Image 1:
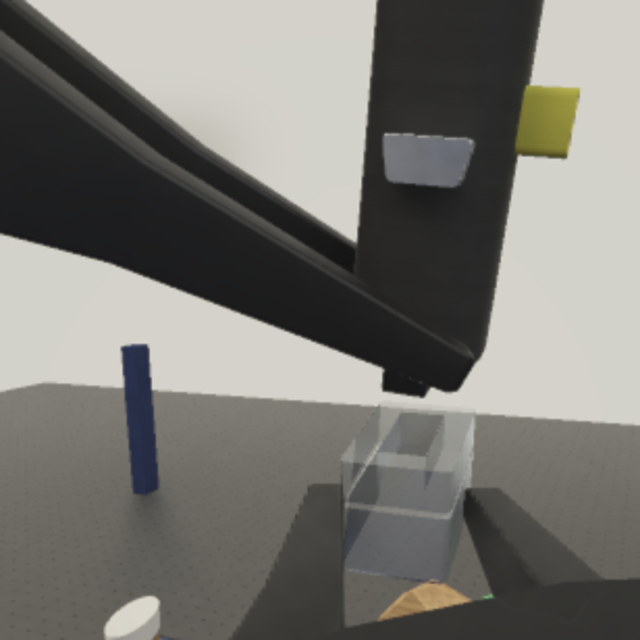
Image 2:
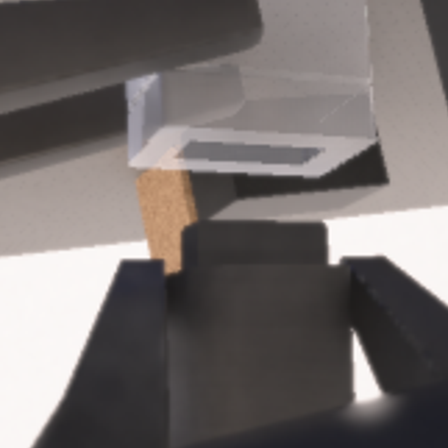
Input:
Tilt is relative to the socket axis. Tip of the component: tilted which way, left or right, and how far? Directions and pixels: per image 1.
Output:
5° to the left
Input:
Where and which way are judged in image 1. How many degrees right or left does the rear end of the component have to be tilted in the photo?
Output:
5° left.
